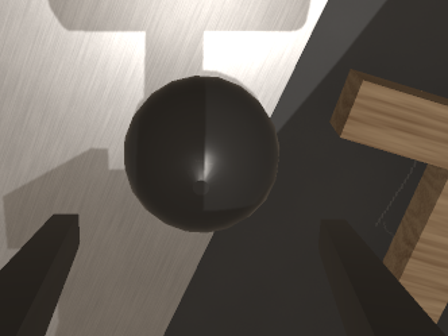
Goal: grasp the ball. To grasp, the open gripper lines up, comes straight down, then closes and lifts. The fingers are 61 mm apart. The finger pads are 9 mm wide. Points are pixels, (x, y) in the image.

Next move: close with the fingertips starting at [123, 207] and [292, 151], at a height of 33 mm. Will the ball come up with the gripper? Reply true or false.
true
